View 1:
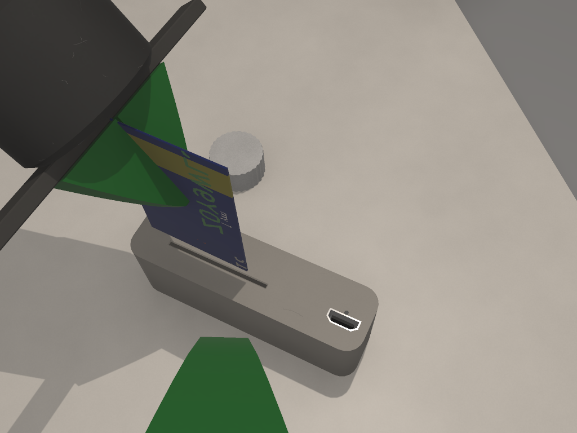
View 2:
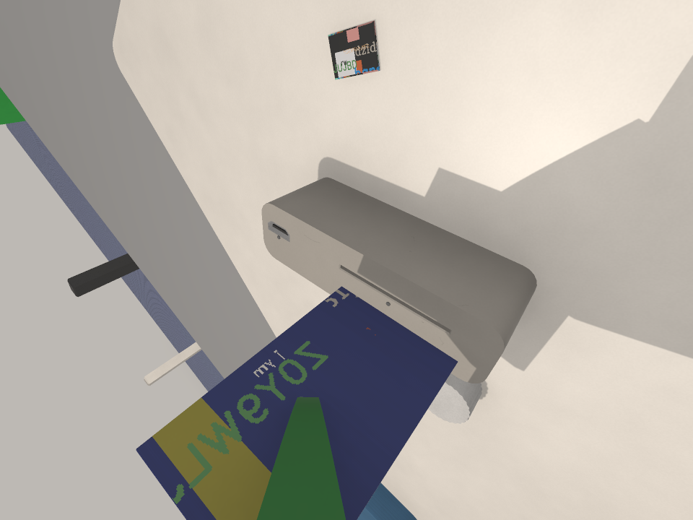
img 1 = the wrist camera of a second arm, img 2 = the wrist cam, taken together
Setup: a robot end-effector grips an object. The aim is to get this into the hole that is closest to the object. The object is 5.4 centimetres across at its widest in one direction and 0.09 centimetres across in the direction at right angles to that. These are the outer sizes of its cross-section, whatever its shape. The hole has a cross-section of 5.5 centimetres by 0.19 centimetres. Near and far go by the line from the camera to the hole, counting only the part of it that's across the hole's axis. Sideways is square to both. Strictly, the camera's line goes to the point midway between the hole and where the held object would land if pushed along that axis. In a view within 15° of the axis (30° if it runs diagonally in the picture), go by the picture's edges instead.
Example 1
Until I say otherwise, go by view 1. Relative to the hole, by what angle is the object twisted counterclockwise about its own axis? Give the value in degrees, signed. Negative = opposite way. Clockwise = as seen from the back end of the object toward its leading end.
-1.0
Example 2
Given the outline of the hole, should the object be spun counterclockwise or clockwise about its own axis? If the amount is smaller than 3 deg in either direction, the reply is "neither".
neither
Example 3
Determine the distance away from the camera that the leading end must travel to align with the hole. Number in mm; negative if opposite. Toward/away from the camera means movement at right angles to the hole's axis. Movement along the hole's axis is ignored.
-6
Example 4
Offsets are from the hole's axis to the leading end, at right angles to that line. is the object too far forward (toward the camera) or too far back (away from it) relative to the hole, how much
too far back, 6 mm
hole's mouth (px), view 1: (216, 263)
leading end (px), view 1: (198, 248)
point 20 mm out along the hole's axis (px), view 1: (211, 245)
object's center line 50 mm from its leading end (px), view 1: (180, 193)
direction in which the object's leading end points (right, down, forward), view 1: [0.02, 0.49, 0.87]
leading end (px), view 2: (394, 321)
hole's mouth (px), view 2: (390, 296)
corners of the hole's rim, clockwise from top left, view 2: (340, 265), (448, 329), (447, 332), (340, 268)
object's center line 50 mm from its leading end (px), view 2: (305, 416)
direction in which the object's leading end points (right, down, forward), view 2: [0.62, -0.45, 0.64]
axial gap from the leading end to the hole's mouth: 10 mm
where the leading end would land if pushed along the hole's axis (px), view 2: (407, 307)
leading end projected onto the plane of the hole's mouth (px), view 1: (202, 257)
